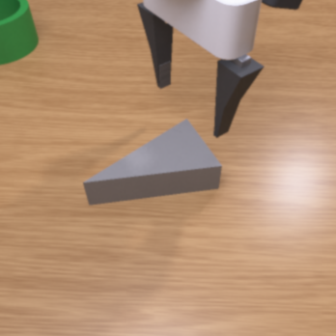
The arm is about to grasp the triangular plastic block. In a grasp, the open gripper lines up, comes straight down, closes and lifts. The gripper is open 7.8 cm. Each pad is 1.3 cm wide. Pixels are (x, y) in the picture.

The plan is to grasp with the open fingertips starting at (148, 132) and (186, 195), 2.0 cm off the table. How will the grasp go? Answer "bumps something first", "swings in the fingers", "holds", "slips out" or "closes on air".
holds
